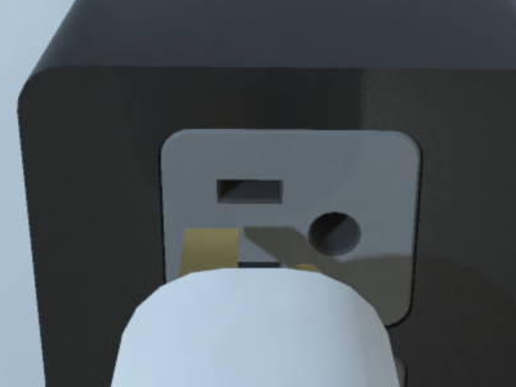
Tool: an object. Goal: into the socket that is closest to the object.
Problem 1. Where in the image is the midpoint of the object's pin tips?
[255, 278]
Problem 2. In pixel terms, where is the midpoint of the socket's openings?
[289, 233]
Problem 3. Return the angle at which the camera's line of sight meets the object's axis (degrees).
37.9
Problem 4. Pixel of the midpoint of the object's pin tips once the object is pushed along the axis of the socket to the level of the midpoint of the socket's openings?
[256, 231]
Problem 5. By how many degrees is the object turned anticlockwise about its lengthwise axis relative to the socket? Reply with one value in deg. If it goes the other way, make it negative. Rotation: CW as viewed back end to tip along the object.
0.0
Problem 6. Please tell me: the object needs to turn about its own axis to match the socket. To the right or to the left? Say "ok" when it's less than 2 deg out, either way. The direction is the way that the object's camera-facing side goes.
ok
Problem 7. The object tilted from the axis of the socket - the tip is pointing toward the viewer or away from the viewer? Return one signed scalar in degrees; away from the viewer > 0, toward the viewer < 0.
3.9
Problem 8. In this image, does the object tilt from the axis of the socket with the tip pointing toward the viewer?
No
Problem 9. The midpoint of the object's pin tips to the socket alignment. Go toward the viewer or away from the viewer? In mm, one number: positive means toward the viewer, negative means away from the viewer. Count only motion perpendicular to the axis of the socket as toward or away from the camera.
-0.3
